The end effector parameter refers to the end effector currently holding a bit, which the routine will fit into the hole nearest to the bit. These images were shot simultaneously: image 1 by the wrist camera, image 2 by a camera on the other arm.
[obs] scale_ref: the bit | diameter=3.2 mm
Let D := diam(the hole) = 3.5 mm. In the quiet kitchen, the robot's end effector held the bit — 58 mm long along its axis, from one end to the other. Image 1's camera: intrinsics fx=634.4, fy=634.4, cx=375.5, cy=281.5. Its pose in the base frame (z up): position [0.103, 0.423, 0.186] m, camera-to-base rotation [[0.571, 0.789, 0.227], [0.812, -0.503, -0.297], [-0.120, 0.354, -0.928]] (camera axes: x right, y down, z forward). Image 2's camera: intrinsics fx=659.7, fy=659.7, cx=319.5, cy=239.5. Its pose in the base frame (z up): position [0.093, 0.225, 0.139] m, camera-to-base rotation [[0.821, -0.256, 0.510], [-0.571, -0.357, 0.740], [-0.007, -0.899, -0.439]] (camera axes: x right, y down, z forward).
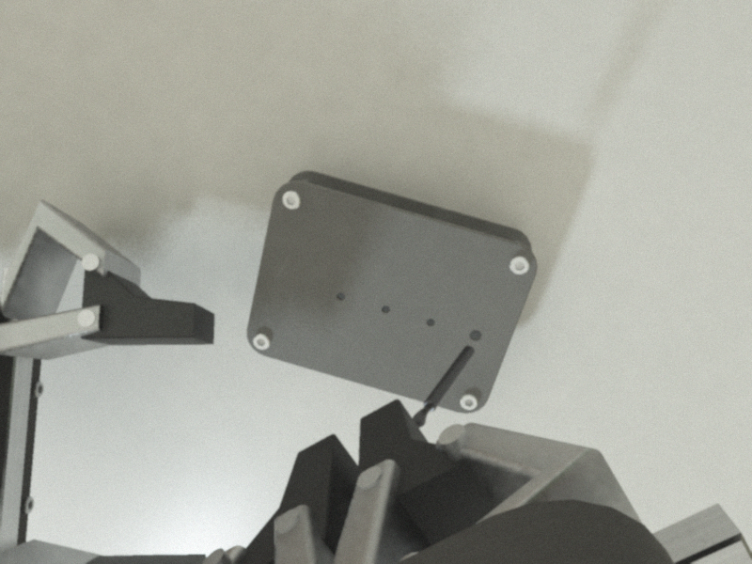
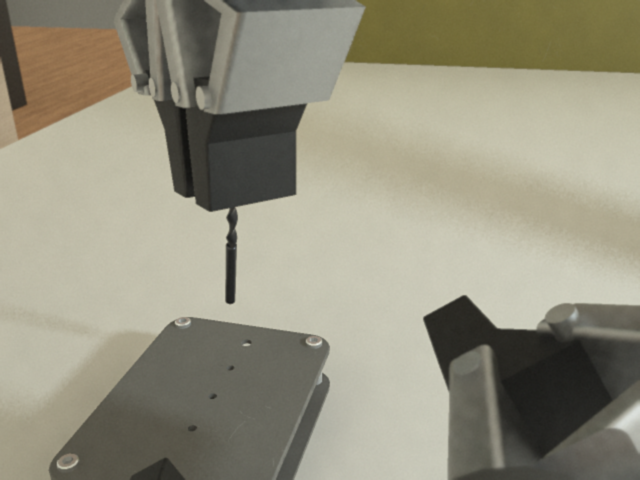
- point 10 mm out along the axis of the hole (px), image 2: (244, 316)
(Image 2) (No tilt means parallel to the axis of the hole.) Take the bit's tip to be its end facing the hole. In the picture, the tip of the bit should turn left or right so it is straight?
right
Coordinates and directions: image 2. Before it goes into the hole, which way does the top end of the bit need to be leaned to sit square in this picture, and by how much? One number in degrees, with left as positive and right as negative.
4°
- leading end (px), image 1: (469, 350)
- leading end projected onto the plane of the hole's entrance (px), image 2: (233, 346)
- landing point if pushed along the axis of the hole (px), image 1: (468, 323)
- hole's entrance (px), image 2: (246, 342)
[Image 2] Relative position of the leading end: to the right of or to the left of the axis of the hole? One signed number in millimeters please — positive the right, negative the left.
-4
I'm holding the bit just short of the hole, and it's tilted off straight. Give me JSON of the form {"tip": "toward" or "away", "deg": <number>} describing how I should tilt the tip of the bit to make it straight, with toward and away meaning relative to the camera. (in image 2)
{"tip": "toward", "deg": 23}
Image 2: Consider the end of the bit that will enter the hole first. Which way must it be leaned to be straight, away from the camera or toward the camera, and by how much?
Toward the camera, 23°
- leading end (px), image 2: (230, 300)
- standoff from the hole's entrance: 17 mm
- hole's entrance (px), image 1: (475, 335)
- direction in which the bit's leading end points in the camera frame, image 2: [-0.11, 0.67, 0.74]
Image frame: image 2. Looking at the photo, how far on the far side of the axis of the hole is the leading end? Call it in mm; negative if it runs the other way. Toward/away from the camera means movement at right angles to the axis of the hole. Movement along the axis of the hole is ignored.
-2
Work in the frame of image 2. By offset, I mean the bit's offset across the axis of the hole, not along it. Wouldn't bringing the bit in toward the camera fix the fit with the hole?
No
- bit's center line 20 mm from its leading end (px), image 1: (439, 392)
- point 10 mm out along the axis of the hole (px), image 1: (476, 351)
